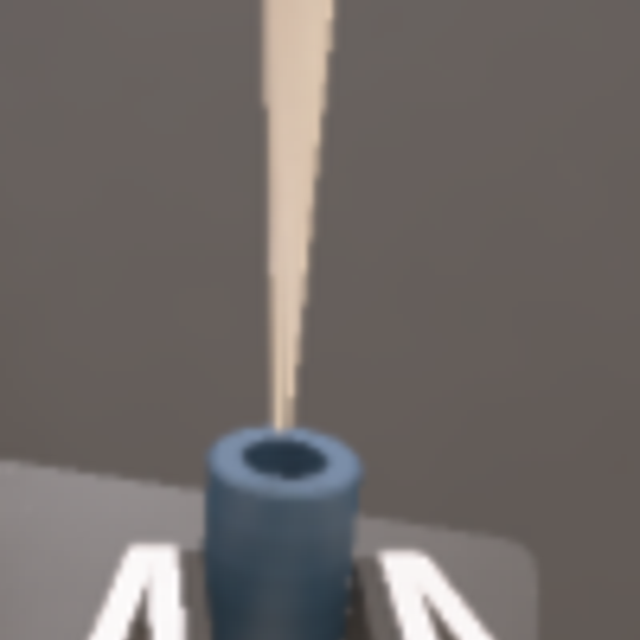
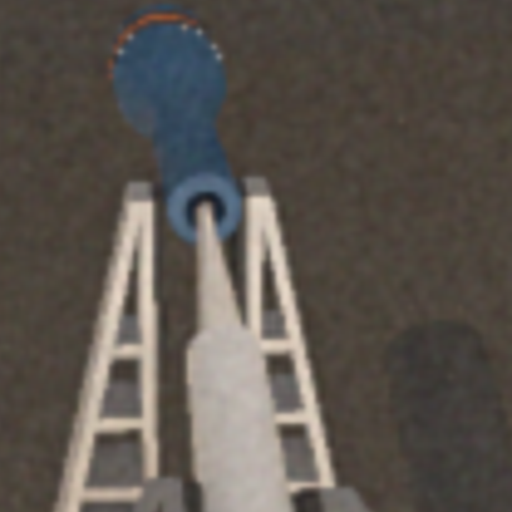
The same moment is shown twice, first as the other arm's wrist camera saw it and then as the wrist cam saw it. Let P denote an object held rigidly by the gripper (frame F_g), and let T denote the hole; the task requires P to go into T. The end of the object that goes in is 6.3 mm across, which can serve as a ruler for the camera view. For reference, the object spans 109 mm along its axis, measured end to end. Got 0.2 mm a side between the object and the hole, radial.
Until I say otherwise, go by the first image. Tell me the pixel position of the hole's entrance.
[285, 458]

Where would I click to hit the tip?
[281, 426]

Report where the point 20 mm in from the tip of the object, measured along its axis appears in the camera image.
[291, 183]

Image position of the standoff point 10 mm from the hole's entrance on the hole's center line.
[295, 338]

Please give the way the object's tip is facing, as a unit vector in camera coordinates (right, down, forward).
[0.00, 0.91, 0.42]

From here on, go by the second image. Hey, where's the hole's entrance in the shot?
[205, 211]

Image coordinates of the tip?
[204, 207]

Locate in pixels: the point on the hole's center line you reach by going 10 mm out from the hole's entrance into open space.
[211, 232]

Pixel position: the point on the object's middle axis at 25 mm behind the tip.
[213, 272]

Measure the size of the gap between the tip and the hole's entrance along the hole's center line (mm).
2

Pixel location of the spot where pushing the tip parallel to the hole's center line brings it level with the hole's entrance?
[203, 203]

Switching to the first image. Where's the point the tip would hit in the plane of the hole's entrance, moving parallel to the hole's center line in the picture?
[279, 450]

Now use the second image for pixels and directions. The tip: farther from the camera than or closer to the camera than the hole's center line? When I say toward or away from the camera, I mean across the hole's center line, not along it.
closer

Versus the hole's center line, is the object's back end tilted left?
yes

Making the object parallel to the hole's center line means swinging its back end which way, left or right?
right
